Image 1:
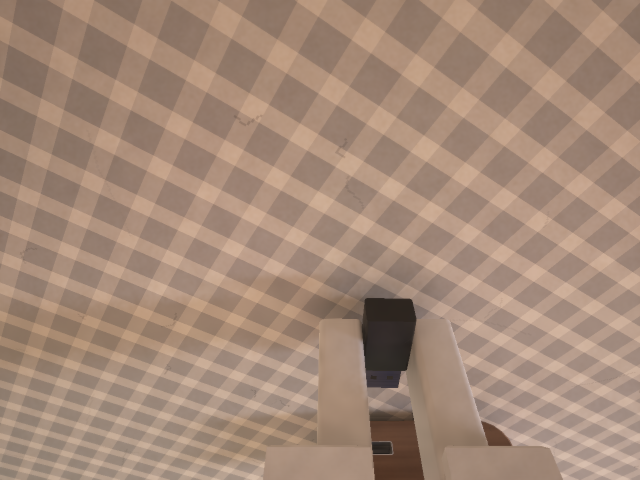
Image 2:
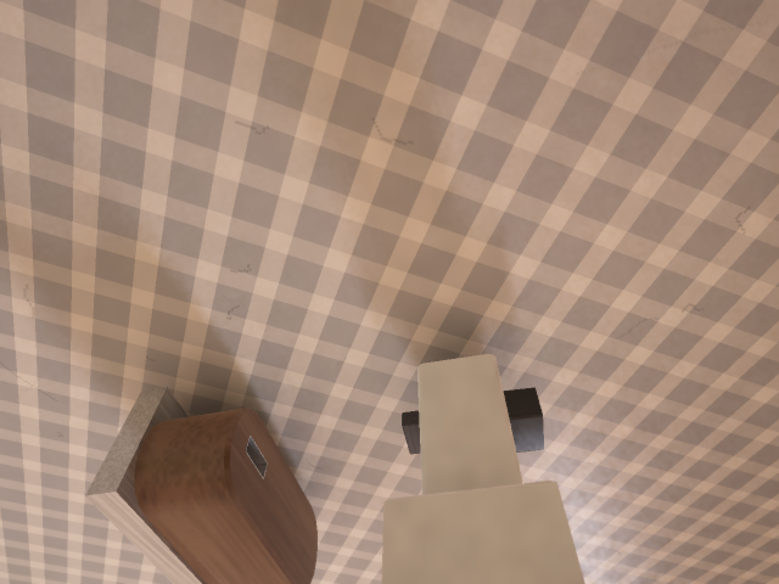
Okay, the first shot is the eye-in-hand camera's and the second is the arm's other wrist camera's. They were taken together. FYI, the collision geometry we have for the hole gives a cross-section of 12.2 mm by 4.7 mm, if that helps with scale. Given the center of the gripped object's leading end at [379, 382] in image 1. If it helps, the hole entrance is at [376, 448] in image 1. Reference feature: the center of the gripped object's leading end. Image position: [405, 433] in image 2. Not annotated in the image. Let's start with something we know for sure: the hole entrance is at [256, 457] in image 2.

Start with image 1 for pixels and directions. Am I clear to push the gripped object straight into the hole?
No. Tilt the gripped object's rear end 2° to the left, pivoting on its leading end. Move the gripped object 0.7 mm to the right. Then guide it straight in.
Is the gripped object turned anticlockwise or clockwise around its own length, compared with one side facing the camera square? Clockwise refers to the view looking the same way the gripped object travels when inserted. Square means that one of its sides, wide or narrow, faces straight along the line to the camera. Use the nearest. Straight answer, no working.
Anticlockwise
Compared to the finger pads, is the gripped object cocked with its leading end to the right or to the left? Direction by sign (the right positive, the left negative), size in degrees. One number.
-1
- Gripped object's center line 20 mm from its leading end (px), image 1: [385, 342]
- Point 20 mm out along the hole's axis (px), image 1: [378, 419]
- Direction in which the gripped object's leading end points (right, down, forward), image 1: [-0.01, 0.81, 0.59]
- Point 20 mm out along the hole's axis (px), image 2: [326, 447]
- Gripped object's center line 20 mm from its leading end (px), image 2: [482, 425]
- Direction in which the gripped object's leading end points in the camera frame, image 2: [-0.98, 0.15, 0.12]
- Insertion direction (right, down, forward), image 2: [-0.97, 0.18, 0.14]
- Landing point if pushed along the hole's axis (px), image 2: [256, 455]
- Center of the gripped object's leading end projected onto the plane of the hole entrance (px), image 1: [374, 447]
